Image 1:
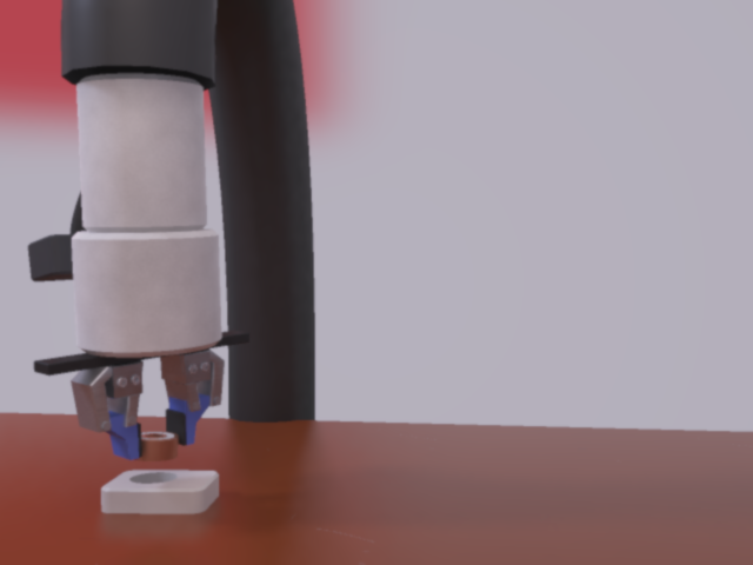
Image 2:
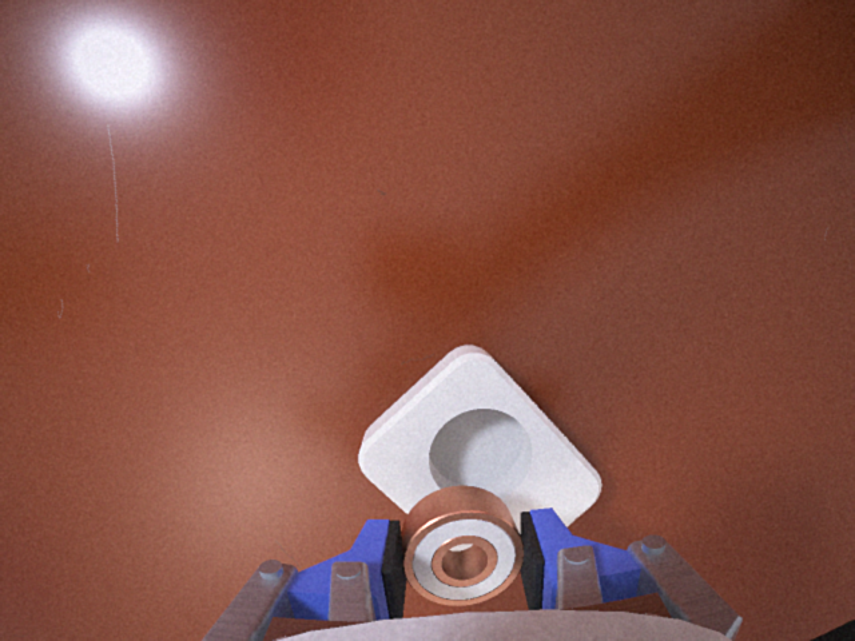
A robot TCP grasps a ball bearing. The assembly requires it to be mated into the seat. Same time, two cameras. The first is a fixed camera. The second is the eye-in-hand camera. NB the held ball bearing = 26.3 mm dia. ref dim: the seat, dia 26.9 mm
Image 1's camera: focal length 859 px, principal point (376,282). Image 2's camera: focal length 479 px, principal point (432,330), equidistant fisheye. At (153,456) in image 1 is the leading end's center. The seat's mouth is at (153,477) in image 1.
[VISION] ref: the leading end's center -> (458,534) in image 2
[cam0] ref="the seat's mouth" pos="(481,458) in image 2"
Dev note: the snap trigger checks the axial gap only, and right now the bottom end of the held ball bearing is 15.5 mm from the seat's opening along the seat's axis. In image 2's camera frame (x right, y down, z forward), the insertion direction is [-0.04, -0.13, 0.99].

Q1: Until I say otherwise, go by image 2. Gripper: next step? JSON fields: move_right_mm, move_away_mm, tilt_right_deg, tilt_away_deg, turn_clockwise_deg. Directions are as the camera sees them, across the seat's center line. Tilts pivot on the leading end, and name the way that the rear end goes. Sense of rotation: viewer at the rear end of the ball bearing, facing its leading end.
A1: {"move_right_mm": 10.0, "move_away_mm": -10.8, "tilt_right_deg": -2, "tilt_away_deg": -2, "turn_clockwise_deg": 0}

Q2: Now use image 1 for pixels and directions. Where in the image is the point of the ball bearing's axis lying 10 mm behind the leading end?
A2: (154,438)

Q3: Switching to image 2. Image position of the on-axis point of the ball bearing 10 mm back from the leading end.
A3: (463,558)

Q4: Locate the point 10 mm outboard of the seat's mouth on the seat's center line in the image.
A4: (487,474)

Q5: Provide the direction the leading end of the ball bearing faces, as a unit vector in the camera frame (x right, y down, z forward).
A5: [-0.08, -0.16, 0.98]

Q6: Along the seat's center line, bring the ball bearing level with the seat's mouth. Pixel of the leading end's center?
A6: (452,503)

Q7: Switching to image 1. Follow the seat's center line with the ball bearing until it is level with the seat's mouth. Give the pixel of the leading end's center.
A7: (153,483)

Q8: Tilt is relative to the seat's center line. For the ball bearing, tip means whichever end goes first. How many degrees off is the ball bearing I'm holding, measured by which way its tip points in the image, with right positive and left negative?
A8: -3°
